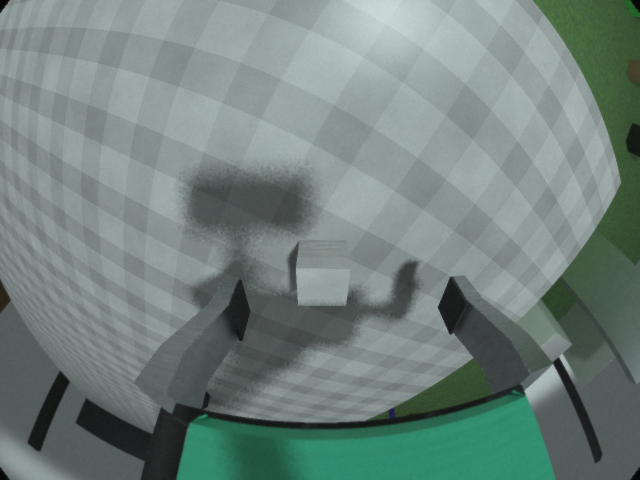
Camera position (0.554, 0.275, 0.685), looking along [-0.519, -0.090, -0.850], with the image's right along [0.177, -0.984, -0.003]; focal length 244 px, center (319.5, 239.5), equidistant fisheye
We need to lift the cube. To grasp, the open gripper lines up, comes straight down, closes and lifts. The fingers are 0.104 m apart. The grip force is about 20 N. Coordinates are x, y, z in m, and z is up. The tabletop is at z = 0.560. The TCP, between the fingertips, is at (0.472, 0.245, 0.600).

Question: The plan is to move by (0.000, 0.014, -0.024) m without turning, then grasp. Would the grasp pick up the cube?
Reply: Yes.

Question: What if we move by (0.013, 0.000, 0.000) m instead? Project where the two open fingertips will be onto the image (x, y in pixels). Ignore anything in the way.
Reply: (246, 277) and (454, 274)

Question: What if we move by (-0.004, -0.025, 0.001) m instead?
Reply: (293, 309) and (472, 300)

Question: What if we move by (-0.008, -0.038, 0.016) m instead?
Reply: (316, 341) and (494, 324)
